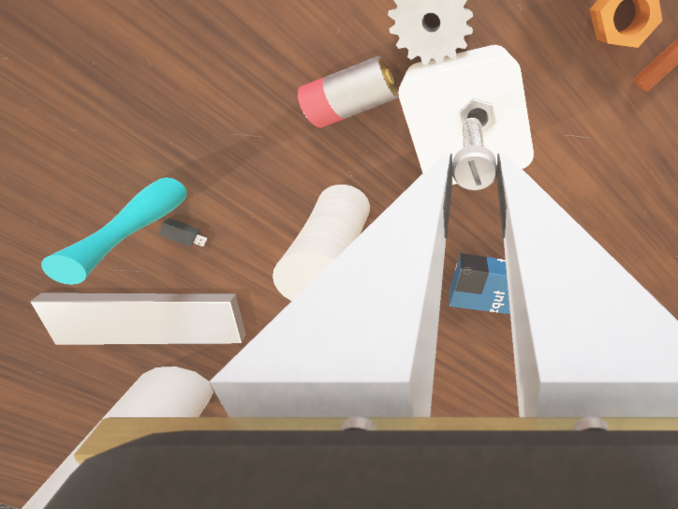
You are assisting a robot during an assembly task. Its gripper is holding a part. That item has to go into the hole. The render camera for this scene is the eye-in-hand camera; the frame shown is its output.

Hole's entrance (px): [477, 118]
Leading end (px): [472, 126]
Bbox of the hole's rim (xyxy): [467, 107, 488, 128]
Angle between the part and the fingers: 5°
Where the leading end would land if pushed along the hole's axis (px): [471, 120]
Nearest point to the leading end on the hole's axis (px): [479, 124]

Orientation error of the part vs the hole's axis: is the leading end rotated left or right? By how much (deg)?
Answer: Right, 4°

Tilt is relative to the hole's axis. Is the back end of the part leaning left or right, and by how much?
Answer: Left, 4°

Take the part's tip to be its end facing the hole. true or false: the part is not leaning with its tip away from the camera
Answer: true

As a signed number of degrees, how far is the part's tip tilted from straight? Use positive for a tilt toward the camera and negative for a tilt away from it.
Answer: +7°

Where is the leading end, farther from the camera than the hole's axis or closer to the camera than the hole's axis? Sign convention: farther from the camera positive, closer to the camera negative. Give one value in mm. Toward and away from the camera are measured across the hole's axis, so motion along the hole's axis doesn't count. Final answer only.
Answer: 0.2
